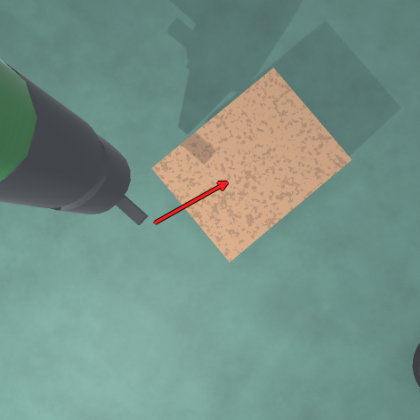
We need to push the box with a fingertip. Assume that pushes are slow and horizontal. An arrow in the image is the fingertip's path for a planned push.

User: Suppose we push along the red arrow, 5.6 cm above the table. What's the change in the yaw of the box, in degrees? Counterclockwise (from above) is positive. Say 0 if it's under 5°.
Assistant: 0

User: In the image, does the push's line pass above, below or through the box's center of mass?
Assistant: Through it

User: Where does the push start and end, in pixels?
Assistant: From (155, 222) to (226, 182)
